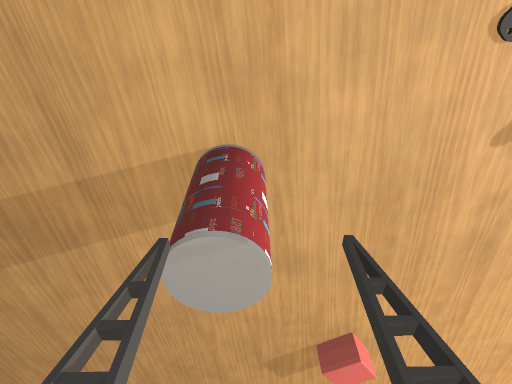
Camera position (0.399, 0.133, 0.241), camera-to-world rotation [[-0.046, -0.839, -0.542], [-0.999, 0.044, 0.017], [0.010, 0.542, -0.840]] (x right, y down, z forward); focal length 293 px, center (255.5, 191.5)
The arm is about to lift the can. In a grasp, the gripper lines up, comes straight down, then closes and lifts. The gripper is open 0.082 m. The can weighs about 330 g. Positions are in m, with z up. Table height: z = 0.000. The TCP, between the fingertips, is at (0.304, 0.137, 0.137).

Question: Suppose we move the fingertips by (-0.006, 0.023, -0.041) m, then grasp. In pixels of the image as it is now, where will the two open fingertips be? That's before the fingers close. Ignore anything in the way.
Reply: (150, 204) and (286, 202)

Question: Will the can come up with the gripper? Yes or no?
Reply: No

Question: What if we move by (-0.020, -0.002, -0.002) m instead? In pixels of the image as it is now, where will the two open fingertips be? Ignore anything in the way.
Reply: (181, 269) and (340, 267)

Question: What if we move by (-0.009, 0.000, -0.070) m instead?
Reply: (196, 182) and (315, 180)

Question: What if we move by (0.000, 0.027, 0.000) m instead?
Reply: (112, 245) and (285, 242)

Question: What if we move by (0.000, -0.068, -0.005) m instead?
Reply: (312, 229) and (481, 226)

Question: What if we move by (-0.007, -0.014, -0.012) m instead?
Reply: (203, 236) and (361, 233)

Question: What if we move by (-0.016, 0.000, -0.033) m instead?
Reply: (188, 224) and (325, 222)

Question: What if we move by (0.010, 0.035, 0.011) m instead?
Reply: (75, 246) and (268, 243)
